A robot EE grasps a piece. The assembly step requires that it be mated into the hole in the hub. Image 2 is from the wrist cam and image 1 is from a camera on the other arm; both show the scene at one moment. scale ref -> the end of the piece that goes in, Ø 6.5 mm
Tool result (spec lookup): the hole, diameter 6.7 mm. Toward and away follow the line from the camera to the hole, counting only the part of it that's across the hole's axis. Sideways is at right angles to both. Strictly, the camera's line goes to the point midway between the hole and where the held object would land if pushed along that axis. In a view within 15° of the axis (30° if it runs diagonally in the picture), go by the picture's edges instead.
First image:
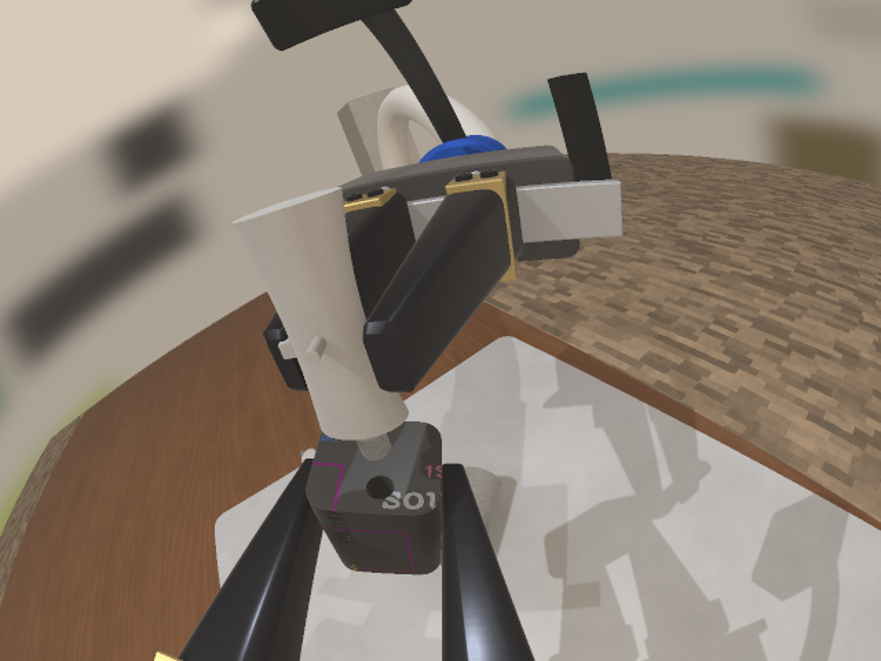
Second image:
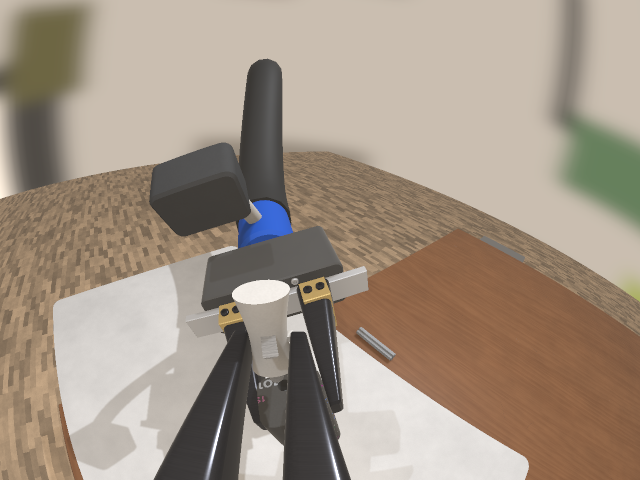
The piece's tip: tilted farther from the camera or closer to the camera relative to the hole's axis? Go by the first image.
Closer
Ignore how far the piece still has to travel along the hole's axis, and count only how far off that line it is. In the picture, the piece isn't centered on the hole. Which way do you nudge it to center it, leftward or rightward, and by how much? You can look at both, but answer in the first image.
Leftward, 1 mm
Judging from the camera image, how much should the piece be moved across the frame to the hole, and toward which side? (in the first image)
1 mm toward the left
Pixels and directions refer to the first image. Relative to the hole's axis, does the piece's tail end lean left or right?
Left
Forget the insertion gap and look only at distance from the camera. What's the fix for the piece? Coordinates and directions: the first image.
Move it toward the camera.
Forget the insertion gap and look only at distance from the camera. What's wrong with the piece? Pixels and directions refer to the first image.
Too far from the camera.
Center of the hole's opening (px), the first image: (380, 487)
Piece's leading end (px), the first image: (376, 449)
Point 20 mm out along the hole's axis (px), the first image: (368, 432)
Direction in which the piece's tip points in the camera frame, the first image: [0.19, 0.85, 0.49]
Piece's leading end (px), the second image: (276, 376)
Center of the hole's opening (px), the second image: (284, 385)
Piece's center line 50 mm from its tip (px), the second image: (261, 296)
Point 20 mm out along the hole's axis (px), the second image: (271, 362)
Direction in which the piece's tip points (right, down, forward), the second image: [-0.01, 0.86, 0.51]
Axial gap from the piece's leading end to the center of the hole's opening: 12 mm
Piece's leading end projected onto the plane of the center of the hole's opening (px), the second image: (283, 389)
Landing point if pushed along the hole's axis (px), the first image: (382, 479)
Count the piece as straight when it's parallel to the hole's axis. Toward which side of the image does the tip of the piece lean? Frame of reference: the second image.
Left
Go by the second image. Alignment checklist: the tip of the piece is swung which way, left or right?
left
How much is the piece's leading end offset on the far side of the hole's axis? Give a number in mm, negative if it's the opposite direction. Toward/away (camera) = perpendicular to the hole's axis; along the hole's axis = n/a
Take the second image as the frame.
-2
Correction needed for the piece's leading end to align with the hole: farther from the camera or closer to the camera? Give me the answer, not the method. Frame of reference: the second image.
Farther
